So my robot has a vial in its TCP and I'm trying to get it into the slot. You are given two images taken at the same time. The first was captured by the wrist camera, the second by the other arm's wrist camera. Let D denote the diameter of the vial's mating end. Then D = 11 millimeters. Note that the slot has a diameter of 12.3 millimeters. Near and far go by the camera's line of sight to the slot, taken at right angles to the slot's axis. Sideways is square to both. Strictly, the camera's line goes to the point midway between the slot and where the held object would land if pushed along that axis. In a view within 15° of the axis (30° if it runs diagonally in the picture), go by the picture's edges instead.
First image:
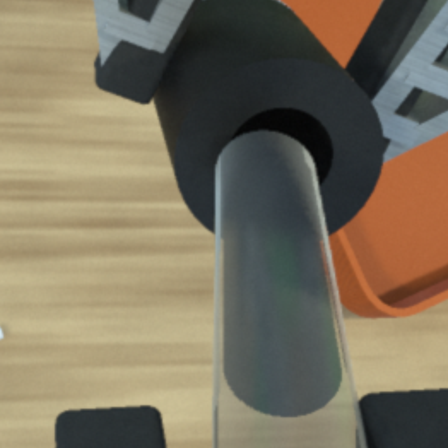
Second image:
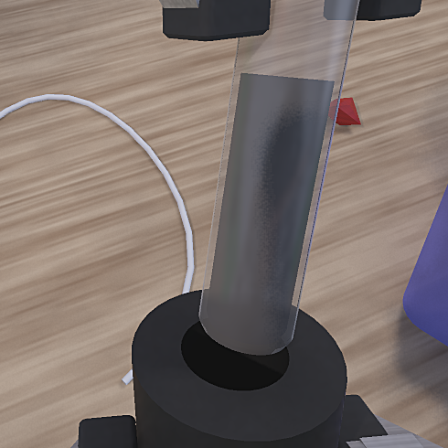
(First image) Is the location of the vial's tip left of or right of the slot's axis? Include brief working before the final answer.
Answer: Leading end at (264, 170), slot at (279, 157)
Gap along the axis ≈ 1.4 mm
Pushed straight in, it lands at (261, 163)
Its miss has a component of 18.9 px left
Scale that way ≈ 8.81 px/mm
Offset = 18.9 / 8.81 = 2.1 mm
=> left
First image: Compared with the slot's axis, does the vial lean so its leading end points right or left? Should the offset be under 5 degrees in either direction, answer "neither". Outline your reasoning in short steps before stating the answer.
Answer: Leading end at (264, 170)
30 mm back along its center line: (282, 373)
If it were straight, that would be at (358, 358)
The difference has a component of 74.5 px left
At about 12.61 px/mm, that's 74.5 / 12.61 = 5.9 mm
Its back end leans asin(5.9 / 30) = 11° that way, so its leading end points right
=> right
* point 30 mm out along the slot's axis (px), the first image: (377, 337)
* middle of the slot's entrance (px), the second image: (233, 349)
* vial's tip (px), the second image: (243, 329)
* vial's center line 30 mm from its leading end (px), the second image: (286, 73)
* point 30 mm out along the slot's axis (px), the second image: (241, 96)
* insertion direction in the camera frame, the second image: [0.06, 0.93, 0.36]
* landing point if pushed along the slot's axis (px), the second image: (243, 339)
